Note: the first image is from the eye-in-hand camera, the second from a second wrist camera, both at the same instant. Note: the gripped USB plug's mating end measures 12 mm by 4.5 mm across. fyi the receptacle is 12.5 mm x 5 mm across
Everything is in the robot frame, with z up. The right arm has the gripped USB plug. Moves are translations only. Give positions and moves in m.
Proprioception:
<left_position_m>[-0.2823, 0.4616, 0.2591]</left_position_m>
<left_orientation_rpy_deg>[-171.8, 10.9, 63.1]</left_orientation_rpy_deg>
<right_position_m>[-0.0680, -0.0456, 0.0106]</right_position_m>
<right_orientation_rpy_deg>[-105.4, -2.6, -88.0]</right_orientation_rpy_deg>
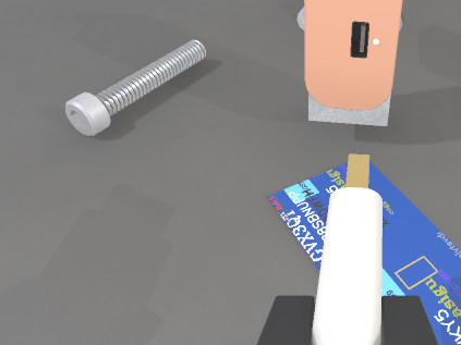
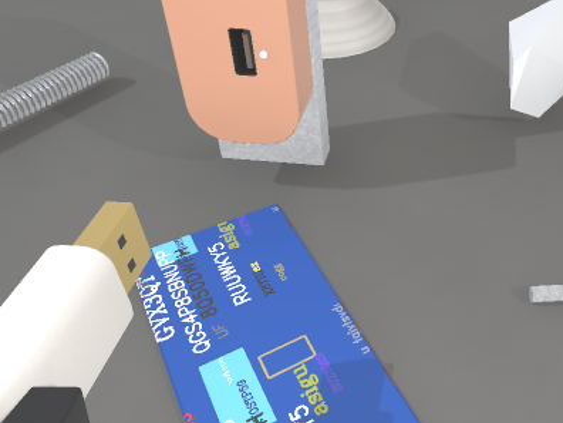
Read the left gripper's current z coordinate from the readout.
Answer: 0.2591 m
